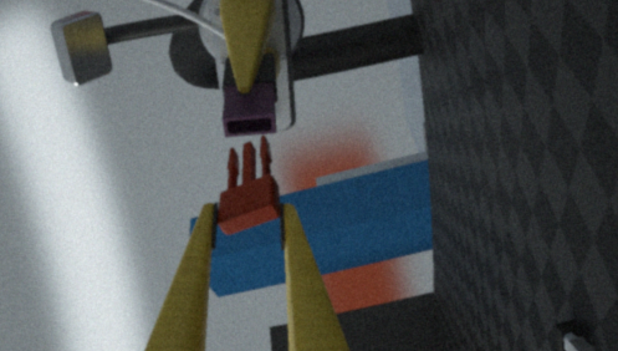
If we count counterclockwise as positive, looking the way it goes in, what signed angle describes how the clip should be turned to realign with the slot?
-20°

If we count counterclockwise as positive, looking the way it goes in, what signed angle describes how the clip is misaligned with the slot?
20°

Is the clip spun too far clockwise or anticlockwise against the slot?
anticlockwise

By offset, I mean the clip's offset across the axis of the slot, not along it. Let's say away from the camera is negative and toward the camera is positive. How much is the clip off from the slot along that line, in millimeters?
-3 mm

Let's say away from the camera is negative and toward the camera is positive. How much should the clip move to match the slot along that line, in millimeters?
+3 mm

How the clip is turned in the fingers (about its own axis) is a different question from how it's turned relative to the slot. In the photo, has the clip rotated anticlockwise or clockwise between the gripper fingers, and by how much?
It has rotated 27° anticlockwise between the fingers.

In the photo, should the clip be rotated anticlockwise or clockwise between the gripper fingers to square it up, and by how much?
It should be rotated 27° clockwise between the fingers.

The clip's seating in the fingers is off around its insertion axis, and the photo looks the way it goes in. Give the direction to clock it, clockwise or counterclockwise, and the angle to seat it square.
clockwise, 27°
